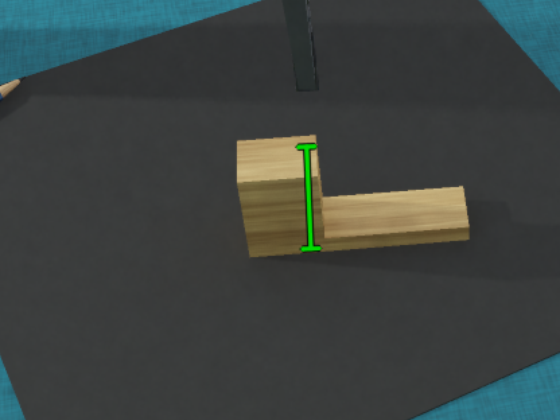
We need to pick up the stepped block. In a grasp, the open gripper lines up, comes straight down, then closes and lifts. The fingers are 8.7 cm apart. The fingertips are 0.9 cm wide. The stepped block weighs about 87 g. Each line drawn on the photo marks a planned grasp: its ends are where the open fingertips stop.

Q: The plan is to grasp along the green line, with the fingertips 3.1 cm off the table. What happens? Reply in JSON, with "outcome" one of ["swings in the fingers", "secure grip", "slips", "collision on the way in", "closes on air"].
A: {"outcome": "secure grip"}
